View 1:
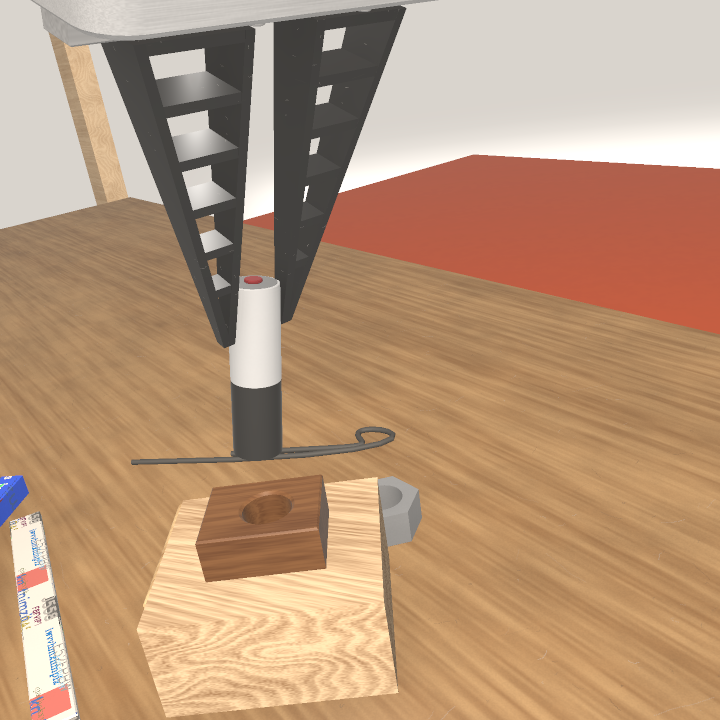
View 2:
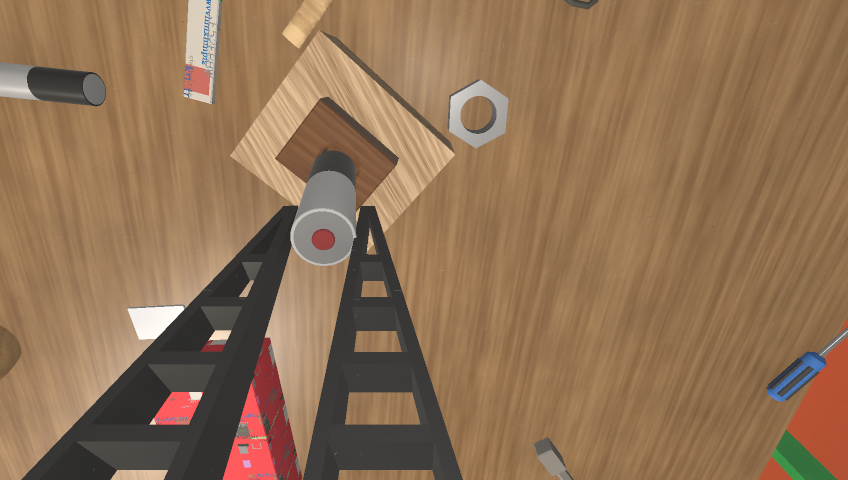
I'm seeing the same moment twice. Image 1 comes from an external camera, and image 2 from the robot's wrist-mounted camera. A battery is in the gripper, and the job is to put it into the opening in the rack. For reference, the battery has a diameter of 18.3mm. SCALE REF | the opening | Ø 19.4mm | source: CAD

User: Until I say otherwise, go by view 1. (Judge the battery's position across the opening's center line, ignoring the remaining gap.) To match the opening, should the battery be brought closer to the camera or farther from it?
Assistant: Closer
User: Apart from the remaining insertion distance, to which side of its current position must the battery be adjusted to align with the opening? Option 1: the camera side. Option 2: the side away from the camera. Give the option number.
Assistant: 1
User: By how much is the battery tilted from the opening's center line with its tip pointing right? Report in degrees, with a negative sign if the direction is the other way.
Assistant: -9.5
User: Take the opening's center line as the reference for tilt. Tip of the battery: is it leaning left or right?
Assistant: Left.
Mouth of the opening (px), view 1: (266, 506)
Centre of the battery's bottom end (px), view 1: (258, 449)
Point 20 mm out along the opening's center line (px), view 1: (256, 462)
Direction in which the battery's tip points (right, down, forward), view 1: [-0.03, 0.93, 0.37]
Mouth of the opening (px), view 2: (337, 165)
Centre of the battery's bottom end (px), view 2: (334, 171)
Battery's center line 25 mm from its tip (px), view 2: (331, 191)
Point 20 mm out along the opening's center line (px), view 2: (329, 175)
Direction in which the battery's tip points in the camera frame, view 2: [-0.15, -0.44, 0.89]
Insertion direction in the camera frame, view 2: [0.00, -0.37, 0.93]
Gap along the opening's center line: 23 mm
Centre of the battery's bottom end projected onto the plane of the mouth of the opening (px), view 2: (344, 161)
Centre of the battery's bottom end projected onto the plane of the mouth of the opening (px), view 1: (269, 501)
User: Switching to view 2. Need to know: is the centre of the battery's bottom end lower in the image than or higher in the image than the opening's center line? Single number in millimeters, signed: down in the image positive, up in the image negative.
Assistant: -2
